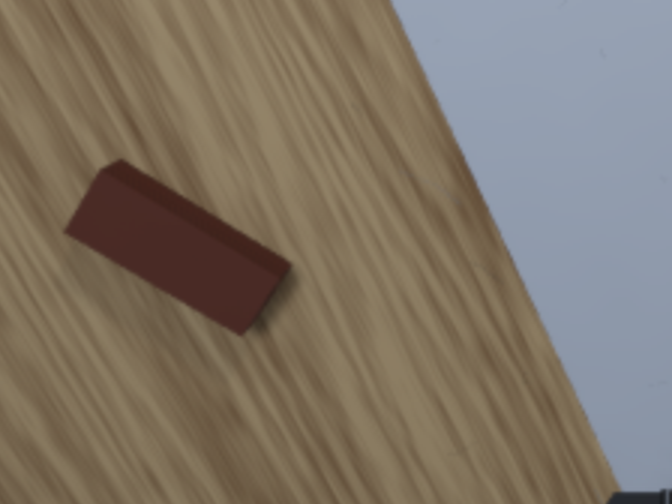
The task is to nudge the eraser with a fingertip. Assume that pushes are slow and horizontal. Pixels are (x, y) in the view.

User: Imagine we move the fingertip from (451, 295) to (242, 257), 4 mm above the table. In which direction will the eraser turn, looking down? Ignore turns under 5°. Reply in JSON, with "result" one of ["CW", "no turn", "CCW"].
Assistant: {"result": "no turn"}

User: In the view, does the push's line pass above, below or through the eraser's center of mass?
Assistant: Through it

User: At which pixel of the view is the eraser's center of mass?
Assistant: (181, 248)

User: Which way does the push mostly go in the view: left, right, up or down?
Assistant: left
